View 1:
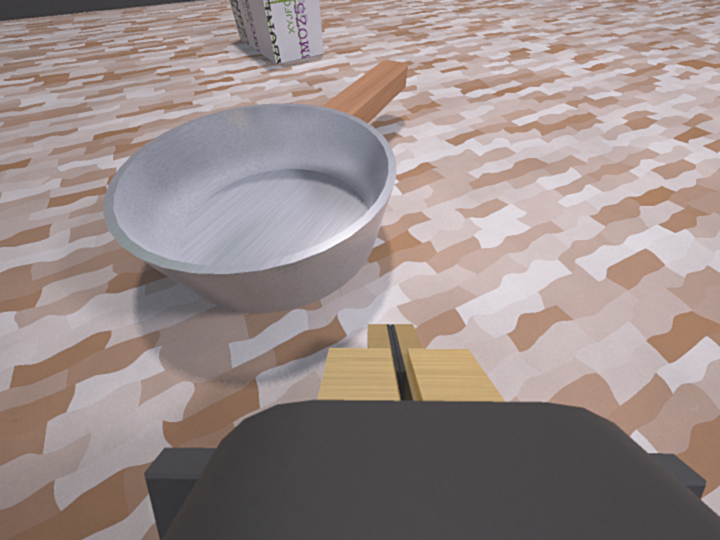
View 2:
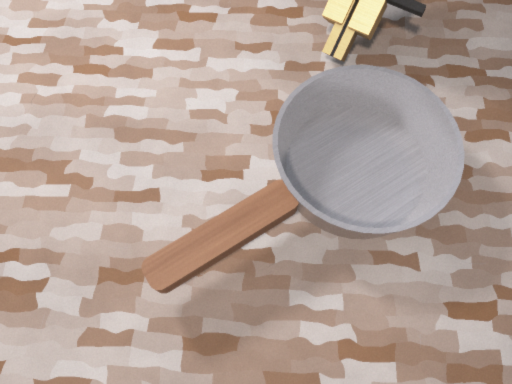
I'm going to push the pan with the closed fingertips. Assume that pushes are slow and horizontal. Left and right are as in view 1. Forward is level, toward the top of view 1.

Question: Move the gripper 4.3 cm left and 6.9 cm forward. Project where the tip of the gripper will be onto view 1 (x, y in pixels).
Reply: (298, 218)

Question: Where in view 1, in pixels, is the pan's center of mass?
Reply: (283, 198)

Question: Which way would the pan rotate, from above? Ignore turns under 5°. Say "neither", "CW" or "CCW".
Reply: neither
